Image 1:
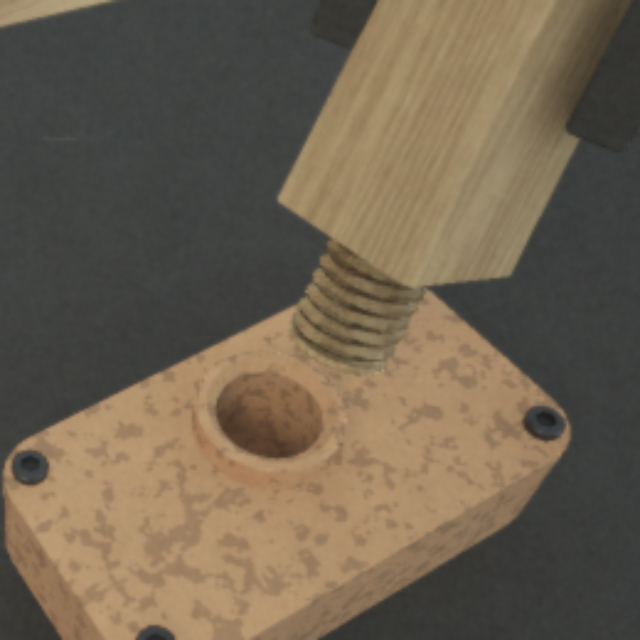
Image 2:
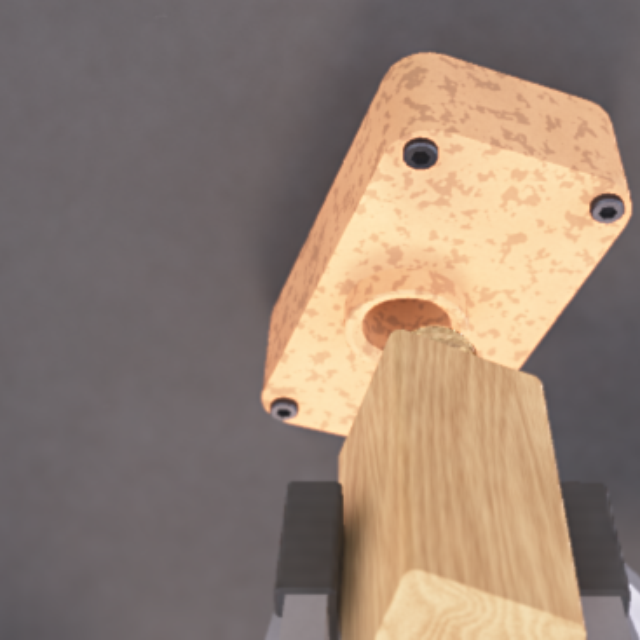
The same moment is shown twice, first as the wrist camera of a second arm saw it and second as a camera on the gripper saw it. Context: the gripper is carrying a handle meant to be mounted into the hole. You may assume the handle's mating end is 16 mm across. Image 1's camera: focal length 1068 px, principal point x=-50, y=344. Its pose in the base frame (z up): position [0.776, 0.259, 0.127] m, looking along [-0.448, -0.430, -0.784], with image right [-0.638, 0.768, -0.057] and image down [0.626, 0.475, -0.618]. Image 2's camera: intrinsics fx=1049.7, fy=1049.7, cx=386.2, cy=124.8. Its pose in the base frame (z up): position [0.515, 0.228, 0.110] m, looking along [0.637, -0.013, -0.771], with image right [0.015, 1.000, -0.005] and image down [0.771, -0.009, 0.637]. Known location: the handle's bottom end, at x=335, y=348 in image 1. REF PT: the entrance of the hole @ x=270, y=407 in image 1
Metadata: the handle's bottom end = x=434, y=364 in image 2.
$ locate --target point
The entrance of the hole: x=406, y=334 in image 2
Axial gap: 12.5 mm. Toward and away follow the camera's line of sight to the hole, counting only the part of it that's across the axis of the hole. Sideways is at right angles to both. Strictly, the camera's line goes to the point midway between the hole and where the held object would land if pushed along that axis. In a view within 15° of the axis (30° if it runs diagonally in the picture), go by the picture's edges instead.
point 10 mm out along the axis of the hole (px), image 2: x=407, y=377
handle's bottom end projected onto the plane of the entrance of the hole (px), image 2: x=432, y=309
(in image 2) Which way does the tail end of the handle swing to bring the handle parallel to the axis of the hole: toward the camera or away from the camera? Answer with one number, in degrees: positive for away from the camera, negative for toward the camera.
26
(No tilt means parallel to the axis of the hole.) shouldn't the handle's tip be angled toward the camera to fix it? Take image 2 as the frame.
yes
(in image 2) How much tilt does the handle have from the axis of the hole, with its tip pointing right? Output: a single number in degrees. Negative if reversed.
-1
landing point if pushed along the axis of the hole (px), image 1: x=318, y=394
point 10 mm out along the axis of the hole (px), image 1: x=282, y=371
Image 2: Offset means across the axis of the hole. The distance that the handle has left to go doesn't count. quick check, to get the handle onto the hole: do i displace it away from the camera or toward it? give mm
away from the camera, 6.8 mm
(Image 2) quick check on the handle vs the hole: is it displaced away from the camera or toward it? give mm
toward the camera, 6.8 mm
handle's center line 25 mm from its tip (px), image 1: x=408, y=203
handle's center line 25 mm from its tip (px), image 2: x=441, y=440
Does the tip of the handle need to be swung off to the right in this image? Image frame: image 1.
Yes.
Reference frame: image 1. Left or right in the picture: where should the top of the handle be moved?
Left
